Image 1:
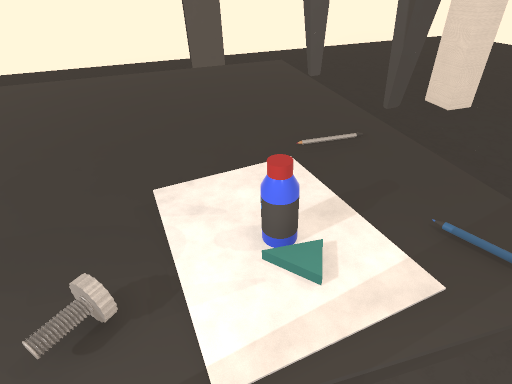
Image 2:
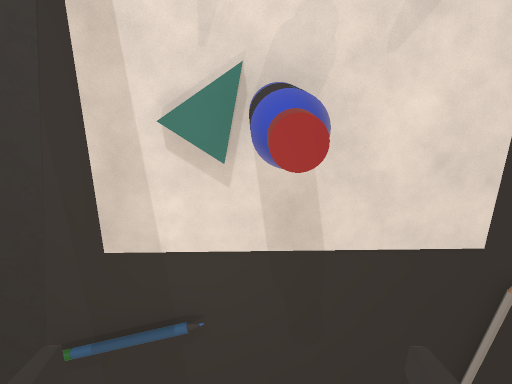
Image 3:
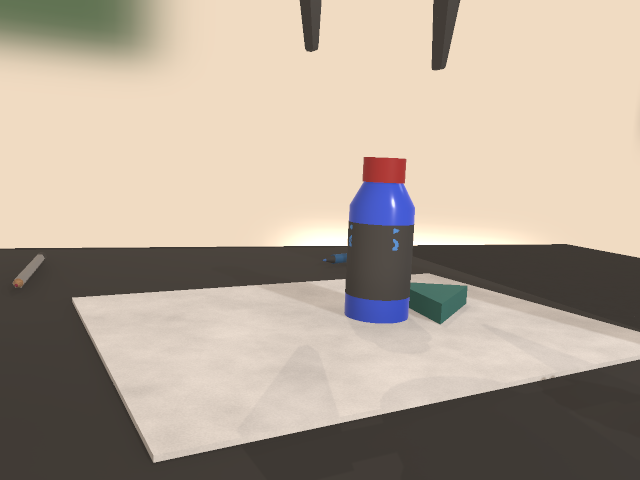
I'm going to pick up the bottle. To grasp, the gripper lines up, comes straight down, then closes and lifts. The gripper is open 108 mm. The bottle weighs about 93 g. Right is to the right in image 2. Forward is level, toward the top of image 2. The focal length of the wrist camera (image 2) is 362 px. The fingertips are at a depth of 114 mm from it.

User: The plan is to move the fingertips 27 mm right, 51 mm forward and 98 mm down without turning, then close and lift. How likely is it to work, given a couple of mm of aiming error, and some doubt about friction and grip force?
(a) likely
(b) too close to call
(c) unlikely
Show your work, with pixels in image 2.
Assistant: Open fingertips: [187, 134] and [392, 139]
Their height above the table: 80 mm
Way in: clear.
The fingers overlap it by 25 mm from their tips.
Width at the pads: 35 mm
Once gripped, the pads press on it about 30° from head-on.
Weight: about 93 g
Center of mass: [285, 122], 2 mm horizontally from the middle of where it's gripped
The pads can hold that.
Answer: a
